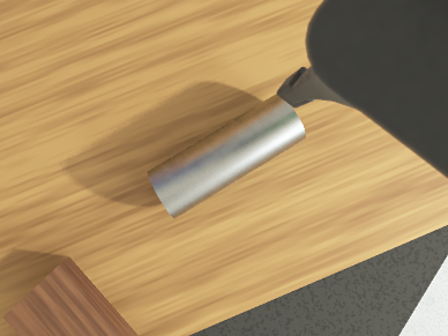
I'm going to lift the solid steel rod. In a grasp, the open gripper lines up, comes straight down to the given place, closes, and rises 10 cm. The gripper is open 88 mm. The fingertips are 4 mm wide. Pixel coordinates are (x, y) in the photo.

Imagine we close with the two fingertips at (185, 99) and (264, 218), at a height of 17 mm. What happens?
It's held firmly, and lifts cleanly.
